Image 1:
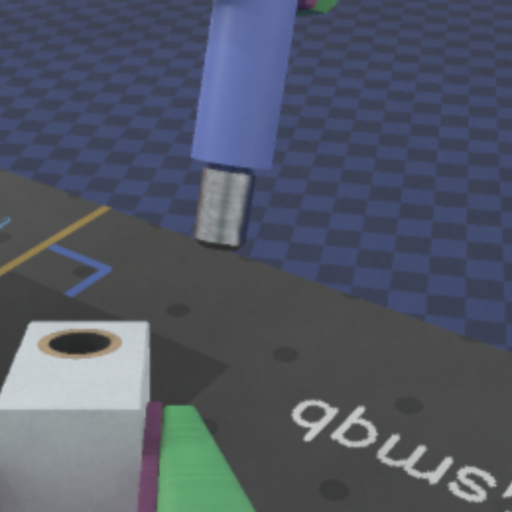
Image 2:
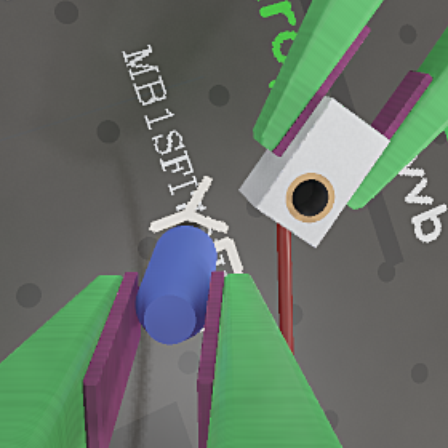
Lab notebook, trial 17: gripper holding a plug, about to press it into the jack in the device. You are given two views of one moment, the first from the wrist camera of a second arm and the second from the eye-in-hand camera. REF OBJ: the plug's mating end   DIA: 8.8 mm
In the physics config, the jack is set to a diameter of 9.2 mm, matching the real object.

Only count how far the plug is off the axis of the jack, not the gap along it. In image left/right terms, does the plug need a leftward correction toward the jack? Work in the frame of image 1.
Yes
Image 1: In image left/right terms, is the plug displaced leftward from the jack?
No
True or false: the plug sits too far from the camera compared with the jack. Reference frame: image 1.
True
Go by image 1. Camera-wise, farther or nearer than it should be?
Farther
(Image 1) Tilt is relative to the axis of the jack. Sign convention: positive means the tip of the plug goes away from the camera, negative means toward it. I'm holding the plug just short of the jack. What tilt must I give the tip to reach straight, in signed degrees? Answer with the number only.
7
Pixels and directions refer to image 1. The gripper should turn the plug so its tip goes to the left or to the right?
So the tip goes to the right.
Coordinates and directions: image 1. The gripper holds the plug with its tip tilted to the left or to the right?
The tip is tilted to the left.
